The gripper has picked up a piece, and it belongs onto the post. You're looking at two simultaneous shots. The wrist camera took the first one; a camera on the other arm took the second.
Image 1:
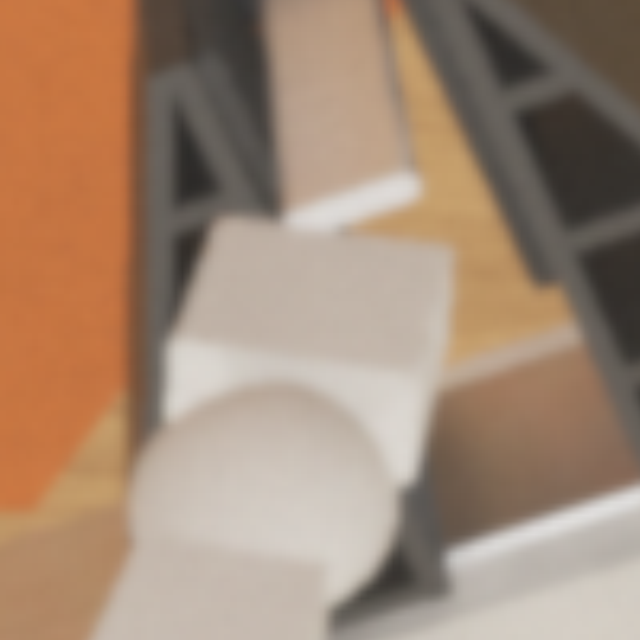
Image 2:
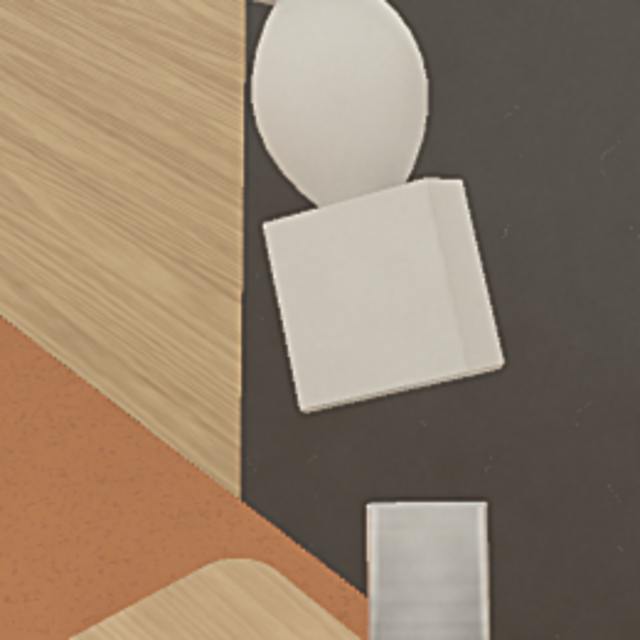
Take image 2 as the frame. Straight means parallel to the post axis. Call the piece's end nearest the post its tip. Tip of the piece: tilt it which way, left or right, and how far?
12° to the left
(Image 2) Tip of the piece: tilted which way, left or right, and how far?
12° to the right
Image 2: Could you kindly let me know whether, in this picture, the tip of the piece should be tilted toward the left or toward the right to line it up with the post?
The tip should be tilted toward the left.
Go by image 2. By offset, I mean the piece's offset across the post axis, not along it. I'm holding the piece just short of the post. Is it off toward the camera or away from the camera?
It's off away from the camera.
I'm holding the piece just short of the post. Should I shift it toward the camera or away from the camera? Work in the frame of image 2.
I should shift it toward the camera.
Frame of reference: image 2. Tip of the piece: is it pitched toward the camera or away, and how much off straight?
Toward, 8°
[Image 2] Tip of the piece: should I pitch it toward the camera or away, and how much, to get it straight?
Away, 8°
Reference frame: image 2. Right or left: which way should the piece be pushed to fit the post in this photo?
It should be pushed to the right.
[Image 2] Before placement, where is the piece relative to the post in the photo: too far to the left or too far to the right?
It's too far to the left.
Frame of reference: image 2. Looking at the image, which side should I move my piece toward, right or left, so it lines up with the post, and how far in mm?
Right, 1 mm
